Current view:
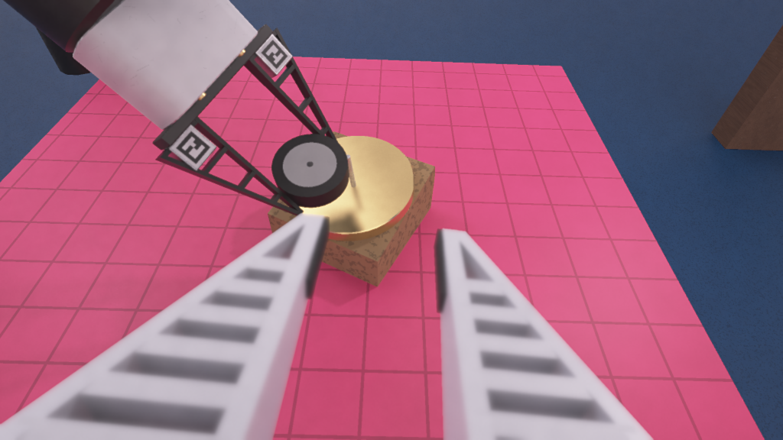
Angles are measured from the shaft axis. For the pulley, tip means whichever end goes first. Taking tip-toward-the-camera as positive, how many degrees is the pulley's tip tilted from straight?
-8 degrees
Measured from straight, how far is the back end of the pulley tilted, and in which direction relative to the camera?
8°, toward the camera
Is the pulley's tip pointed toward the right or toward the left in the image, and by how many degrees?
Toward the left, 2°
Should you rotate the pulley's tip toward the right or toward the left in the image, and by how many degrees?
Toward the right, 2°
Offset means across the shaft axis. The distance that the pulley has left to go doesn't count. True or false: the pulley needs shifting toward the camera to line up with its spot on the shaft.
False
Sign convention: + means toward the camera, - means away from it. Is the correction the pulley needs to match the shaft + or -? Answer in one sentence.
The correction is -.
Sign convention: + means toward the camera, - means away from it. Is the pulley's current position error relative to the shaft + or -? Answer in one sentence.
The error is +.
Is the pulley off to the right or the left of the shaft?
It's off to the left.
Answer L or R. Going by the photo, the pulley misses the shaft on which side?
L
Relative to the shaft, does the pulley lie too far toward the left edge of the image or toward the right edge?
It lies too far toward the left edge.
